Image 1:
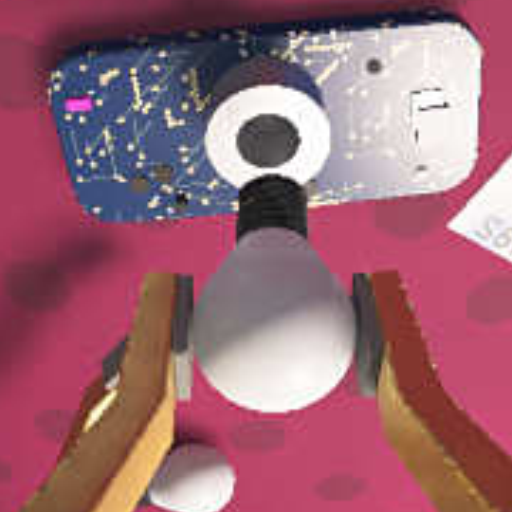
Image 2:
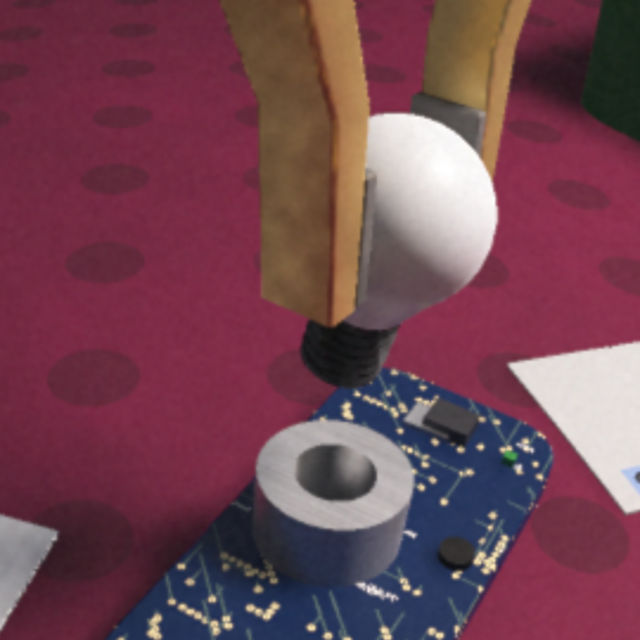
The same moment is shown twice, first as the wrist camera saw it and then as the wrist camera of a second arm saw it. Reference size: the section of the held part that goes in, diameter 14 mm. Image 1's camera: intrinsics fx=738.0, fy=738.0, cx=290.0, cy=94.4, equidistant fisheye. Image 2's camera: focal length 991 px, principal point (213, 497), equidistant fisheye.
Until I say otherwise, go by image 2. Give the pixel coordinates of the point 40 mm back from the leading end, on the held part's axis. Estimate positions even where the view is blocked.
(416, 161)
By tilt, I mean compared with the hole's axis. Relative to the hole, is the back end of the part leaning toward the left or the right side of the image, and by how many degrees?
Toward the right side, 10 degrees
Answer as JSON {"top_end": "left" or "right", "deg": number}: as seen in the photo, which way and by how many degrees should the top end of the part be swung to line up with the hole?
{"top_end": "left", "deg": 10}
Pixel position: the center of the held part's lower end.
(339, 358)
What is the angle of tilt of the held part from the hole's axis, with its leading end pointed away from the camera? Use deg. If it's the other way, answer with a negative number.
8
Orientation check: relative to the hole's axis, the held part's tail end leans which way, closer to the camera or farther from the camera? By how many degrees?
Closer, 8°
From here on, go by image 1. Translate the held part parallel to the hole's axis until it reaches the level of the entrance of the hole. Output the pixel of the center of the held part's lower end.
(268, 133)
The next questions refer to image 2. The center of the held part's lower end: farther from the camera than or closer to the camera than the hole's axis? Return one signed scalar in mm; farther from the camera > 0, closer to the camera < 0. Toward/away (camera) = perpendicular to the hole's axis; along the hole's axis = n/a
1
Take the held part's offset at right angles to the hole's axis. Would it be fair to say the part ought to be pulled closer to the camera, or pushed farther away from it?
pulled
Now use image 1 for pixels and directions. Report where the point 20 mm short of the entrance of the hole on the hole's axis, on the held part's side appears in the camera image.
(271, 192)
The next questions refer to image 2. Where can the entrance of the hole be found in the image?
(335, 472)
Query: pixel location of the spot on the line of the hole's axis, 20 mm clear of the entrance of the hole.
(348, 383)
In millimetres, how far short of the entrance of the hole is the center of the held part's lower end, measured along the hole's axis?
24 mm
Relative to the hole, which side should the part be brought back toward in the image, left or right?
Right
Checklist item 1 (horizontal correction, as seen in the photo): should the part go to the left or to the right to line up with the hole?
Right
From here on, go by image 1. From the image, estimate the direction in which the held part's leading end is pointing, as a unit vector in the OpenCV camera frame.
[-0.02, -0.65, 0.76]
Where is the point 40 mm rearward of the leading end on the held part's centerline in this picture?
(274, 376)
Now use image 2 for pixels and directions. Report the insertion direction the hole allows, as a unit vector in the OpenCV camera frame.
[-0.02, 0.71, 0.71]
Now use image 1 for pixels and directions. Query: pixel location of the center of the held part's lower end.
(272, 195)
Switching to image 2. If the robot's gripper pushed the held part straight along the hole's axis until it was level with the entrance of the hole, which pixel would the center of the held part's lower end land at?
(325, 466)
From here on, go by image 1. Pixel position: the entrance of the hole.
(268, 141)
